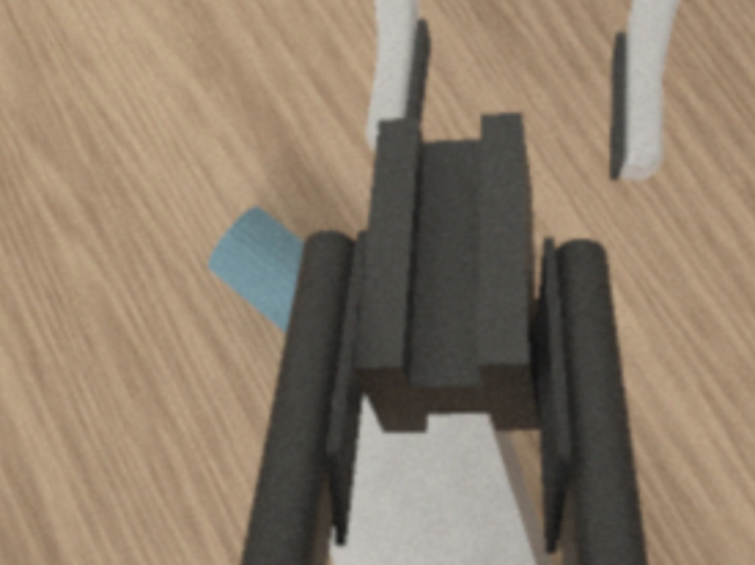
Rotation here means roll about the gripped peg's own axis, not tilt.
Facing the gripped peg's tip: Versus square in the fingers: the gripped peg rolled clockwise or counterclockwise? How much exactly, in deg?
8.1° clockwise
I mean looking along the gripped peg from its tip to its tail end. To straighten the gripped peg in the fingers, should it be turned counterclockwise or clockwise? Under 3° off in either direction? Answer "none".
counterclockwise
